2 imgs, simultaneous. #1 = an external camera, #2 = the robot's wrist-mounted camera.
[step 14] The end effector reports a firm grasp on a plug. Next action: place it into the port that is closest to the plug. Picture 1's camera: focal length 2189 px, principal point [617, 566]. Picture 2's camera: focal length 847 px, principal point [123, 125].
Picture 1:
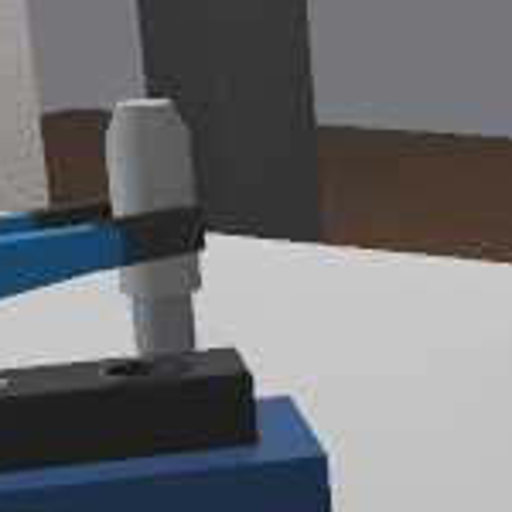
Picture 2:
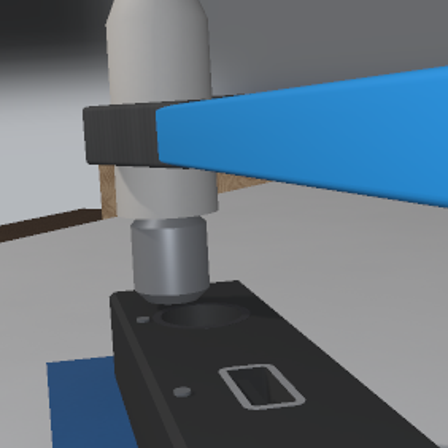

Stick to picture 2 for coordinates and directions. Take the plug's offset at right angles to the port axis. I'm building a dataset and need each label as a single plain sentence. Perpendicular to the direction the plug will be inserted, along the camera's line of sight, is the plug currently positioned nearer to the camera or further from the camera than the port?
It is positioned further from the camera.
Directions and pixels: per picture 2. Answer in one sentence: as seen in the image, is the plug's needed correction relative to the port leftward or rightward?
Its needed correction is rightward.
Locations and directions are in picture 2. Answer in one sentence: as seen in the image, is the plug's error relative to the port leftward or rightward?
Its error is leftward.
